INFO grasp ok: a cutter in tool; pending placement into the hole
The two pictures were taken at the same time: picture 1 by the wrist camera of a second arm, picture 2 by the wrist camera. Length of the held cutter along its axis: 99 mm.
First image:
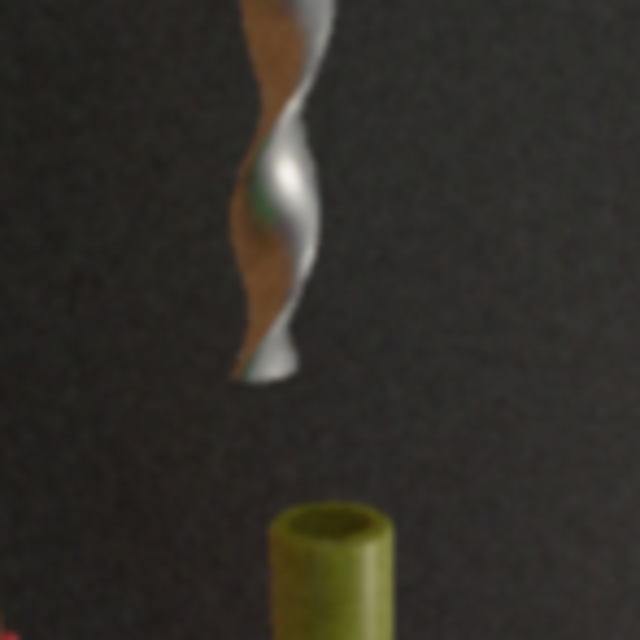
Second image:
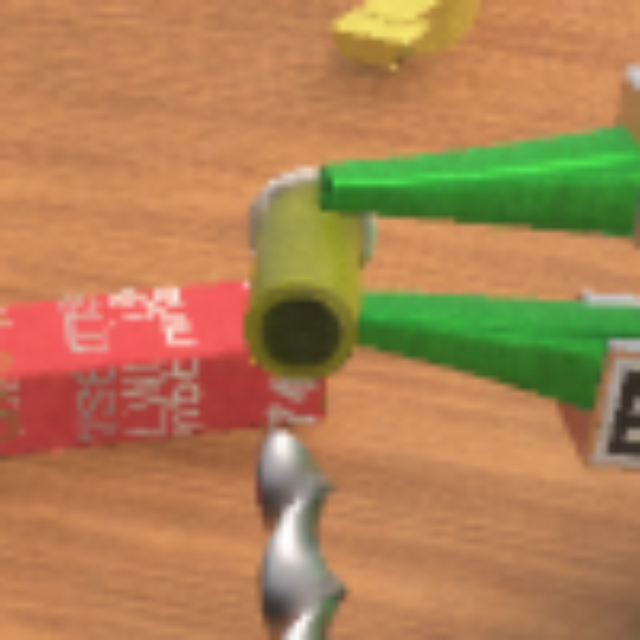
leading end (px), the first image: x=265, y=371
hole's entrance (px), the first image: x=330, y=522
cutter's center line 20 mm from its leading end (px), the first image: x=277, y=170
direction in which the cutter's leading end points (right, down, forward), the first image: [-0.06, 0.85, 0.52]
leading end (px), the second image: x=294, y=460
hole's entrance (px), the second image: x=300, y=333
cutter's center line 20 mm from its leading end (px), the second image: x=301, y=555
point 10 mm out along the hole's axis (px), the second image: x=295, y=377
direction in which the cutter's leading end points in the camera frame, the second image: [-0.02, -0.61, 0.80]
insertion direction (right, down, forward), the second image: [0.07, -0.66, 0.74]
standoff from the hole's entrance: 16.5 mm
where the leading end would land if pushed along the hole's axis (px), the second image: x=302, y=382
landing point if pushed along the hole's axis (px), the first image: x=271, y=527
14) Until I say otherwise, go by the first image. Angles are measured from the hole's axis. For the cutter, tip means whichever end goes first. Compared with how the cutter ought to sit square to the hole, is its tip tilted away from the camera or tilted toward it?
Away from the camera
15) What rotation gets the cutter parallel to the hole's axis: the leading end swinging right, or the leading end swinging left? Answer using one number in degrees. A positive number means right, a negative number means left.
5
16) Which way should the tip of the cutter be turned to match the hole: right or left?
Right
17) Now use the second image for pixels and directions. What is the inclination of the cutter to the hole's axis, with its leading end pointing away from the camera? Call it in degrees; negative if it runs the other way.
5
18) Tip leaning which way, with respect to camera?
Away from the camera.
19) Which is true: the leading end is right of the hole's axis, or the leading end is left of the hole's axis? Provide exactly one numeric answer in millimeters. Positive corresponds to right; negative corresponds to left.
0.8
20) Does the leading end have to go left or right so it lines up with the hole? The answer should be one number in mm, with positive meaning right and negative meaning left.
-0.8
